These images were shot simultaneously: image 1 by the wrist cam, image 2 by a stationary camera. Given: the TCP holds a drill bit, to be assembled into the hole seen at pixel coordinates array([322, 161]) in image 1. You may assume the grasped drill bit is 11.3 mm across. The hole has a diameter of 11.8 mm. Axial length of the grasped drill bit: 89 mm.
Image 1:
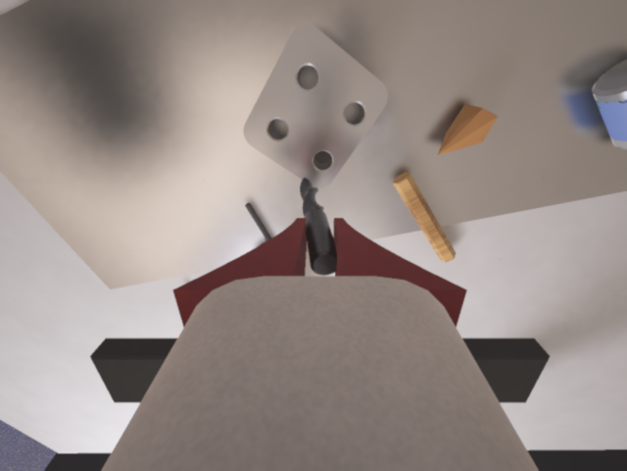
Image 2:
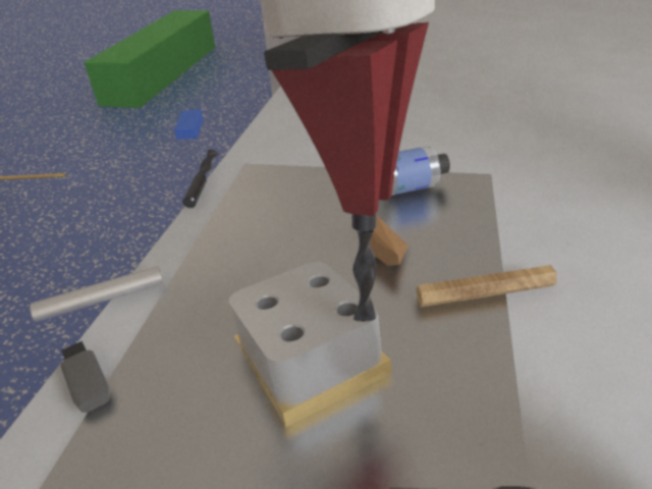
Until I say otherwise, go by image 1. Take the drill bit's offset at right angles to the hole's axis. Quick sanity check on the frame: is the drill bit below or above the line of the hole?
Below

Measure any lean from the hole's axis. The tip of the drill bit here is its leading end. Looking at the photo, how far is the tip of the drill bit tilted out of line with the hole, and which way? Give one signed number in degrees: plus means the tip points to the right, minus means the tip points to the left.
-6°

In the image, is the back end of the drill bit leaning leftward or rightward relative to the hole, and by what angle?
Rightward, 6°

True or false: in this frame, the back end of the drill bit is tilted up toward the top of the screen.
False

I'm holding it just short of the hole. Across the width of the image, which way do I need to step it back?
To the right.
